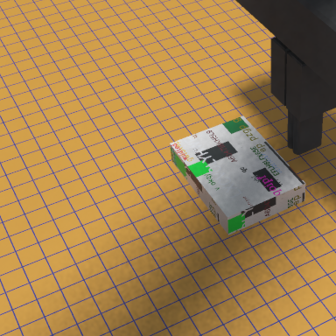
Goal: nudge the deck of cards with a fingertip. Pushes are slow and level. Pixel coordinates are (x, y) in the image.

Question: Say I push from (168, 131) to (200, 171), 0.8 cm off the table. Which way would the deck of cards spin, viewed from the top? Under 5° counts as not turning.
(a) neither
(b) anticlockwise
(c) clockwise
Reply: b
